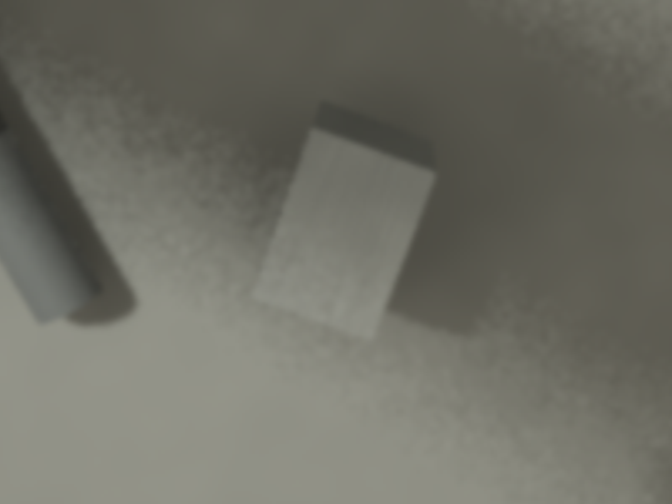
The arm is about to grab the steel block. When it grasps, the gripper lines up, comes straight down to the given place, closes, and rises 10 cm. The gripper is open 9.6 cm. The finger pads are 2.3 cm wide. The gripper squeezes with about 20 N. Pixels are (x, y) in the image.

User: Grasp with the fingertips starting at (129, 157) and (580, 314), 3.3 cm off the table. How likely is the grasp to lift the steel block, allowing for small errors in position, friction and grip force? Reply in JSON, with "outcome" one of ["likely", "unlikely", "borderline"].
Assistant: {"outcome": "borderline"}
